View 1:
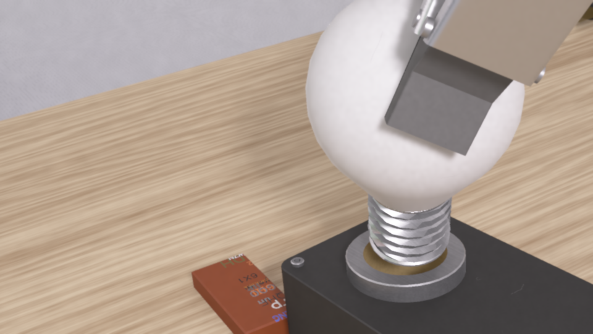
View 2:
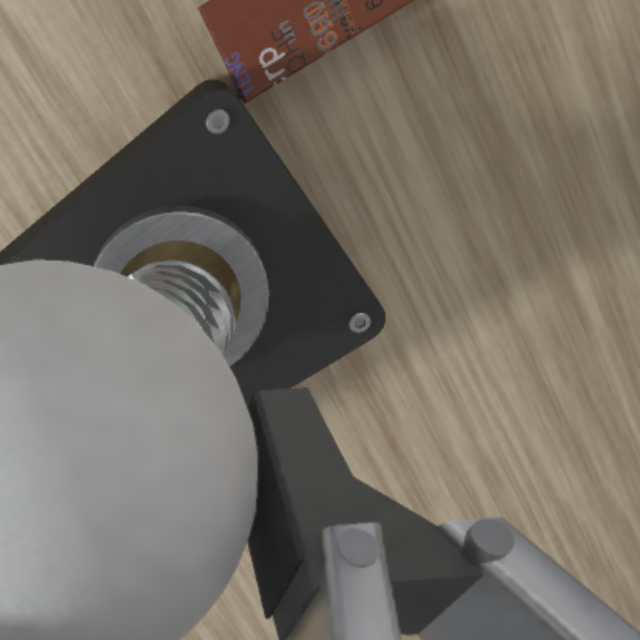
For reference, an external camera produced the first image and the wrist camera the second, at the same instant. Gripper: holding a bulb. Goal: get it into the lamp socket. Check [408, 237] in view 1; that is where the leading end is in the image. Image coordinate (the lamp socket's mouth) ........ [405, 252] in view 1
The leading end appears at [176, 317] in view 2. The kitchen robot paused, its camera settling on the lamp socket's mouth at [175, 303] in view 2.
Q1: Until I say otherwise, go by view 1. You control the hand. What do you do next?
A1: Tilt the bulb's rear end 3° to the left and 18° further from the camera, pivoting on its leading end. Shift the bulb 1 mm to the left. Then slide it straight in.
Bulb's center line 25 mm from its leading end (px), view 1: [410, 182]
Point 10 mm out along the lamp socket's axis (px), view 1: [403, 224]
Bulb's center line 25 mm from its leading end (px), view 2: [132, 368]
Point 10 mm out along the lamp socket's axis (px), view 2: [175, 320]
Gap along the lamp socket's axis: 5 mm
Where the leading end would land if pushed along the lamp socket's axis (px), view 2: [176, 309]
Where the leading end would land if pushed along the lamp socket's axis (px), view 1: [409, 251]
